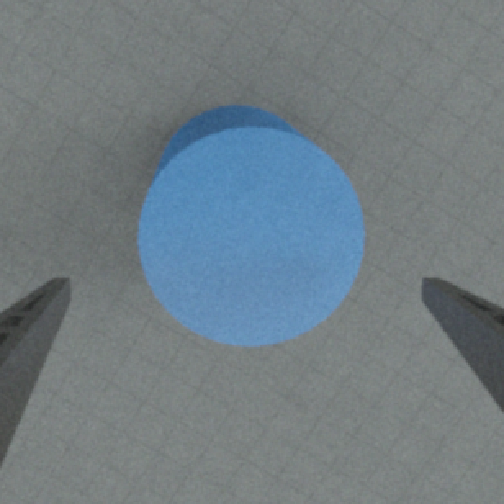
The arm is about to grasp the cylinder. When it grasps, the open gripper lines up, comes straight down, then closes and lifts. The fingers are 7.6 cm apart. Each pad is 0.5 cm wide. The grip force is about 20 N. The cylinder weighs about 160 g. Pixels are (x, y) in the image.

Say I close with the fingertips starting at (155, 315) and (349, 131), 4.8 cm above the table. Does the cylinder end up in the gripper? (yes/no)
yes
